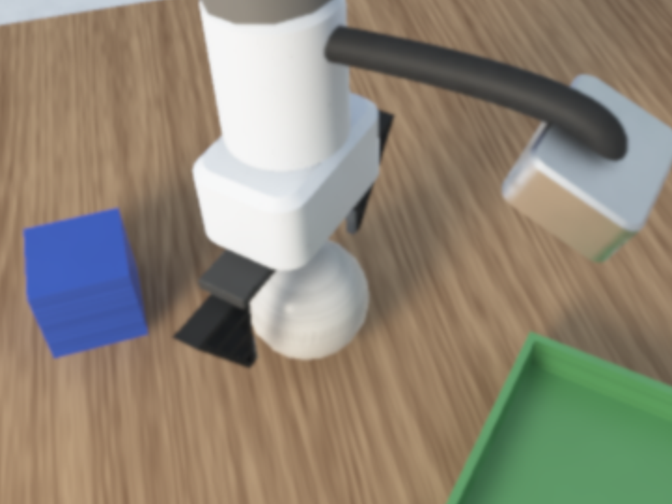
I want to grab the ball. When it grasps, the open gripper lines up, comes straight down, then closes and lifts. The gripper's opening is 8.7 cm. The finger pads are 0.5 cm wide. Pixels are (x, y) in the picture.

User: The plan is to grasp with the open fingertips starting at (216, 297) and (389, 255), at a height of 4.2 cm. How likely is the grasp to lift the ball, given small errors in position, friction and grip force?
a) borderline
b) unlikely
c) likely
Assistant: a
